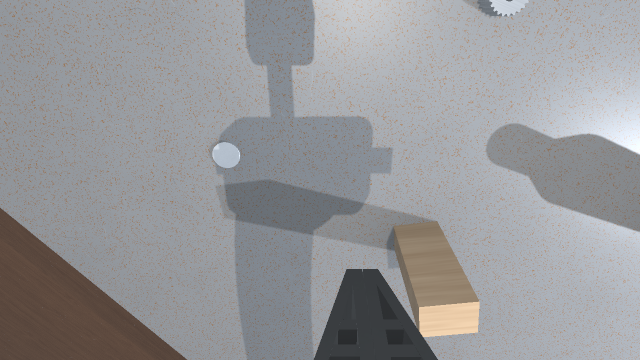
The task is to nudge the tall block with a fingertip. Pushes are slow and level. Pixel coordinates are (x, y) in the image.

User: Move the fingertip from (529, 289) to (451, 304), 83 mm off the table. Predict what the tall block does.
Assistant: It starts to tip over.
